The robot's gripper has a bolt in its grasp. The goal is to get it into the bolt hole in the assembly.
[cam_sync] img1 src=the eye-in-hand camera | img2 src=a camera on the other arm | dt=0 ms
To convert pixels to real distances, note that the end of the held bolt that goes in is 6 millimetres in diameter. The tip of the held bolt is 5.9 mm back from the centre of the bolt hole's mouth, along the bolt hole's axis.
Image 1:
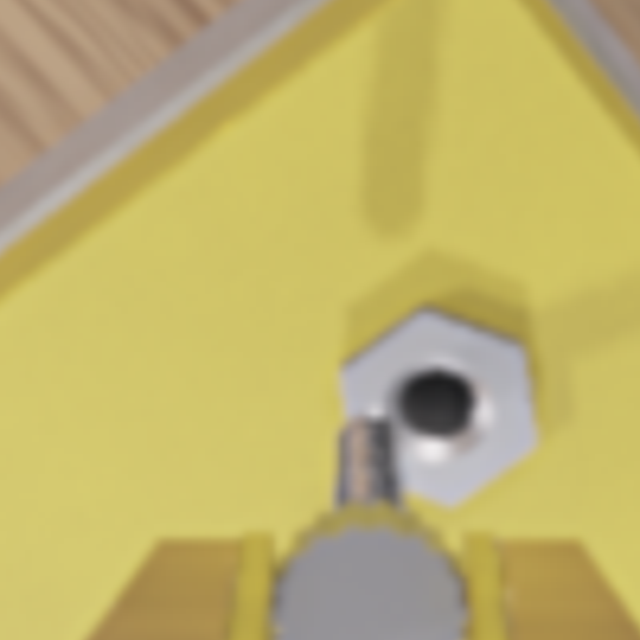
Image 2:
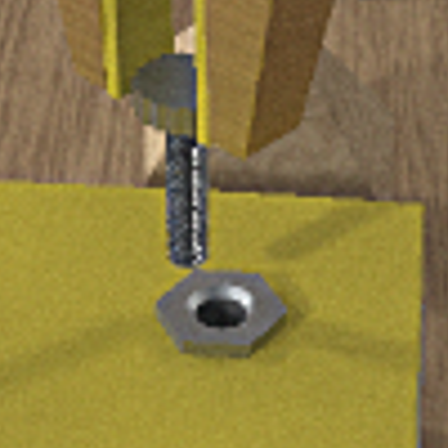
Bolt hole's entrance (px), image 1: x=438, y=409
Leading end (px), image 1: x=370, y=441
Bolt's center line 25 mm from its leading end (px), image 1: x=369, y=583
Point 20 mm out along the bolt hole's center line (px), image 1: x=444, y=512
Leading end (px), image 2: x=188, y=256
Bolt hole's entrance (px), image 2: x=221, y=306
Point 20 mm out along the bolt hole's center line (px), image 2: x=221, y=191
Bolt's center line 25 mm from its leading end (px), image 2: x=187, y=109
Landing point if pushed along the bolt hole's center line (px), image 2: x=188, y=289
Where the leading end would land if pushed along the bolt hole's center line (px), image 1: x=370, y=413
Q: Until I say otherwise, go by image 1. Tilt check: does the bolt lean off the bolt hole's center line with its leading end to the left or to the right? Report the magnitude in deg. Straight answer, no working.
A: 0°
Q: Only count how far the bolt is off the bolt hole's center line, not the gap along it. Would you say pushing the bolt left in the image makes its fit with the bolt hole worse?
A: Yes
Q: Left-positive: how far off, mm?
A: 6.1 mm
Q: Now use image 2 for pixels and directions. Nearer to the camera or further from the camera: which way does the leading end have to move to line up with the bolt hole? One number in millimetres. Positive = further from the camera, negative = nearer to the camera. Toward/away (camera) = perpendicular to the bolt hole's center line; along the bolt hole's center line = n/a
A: -3.9
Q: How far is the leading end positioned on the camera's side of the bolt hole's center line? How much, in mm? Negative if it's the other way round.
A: -3.9
